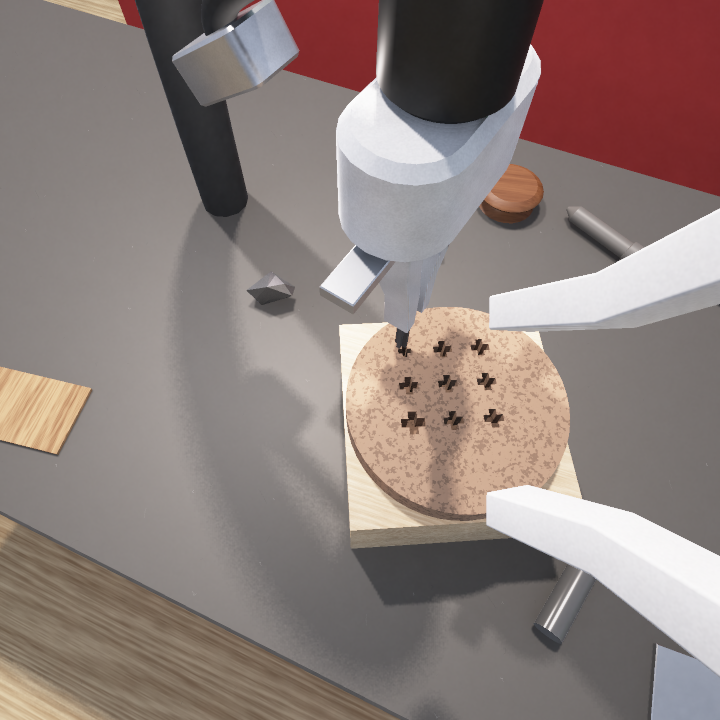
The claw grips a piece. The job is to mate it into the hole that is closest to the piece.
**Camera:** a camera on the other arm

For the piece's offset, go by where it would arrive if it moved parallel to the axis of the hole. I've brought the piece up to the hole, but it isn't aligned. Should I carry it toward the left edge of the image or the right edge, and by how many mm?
The right edge, 3.0 mm
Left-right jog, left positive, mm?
-3.0 mm
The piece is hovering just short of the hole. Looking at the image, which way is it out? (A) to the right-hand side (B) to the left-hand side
B
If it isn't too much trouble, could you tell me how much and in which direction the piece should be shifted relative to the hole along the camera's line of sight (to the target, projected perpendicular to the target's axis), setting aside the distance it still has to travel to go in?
2.9 mm toward the camera
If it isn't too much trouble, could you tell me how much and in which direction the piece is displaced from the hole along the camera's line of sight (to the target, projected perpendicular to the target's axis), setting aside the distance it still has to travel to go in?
2.9 mm away from the camera
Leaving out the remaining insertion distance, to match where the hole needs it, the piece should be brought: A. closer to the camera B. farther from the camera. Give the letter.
A
